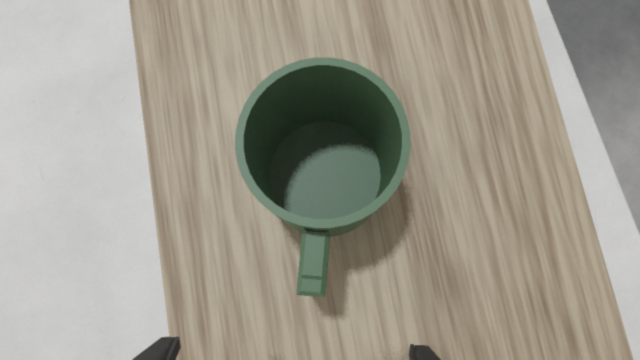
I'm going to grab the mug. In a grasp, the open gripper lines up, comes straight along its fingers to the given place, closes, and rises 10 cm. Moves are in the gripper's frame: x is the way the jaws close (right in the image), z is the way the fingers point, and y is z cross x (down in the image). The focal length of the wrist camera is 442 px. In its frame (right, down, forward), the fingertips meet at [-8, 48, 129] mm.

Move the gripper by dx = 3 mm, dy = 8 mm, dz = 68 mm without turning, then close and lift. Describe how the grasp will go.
It's held firmly, and lifts cleanly.

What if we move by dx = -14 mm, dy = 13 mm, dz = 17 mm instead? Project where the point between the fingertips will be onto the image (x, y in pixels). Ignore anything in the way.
[257, 333]

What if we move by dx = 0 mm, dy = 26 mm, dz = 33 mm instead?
[302, 329]

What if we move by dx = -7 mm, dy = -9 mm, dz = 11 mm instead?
[275, 296]

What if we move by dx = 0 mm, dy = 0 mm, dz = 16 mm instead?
[298, 307]

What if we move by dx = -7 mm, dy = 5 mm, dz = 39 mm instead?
[284, 277]
